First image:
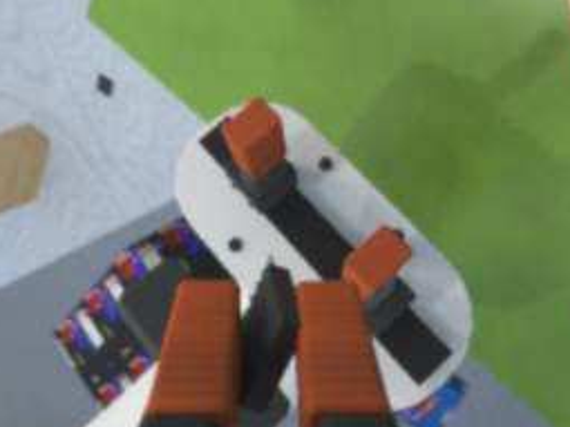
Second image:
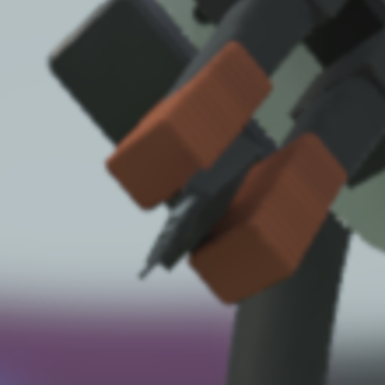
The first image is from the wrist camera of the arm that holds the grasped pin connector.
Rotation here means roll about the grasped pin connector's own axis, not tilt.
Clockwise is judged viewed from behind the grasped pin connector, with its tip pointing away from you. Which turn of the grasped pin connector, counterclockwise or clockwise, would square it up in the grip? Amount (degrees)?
23 degrees counterclockwise
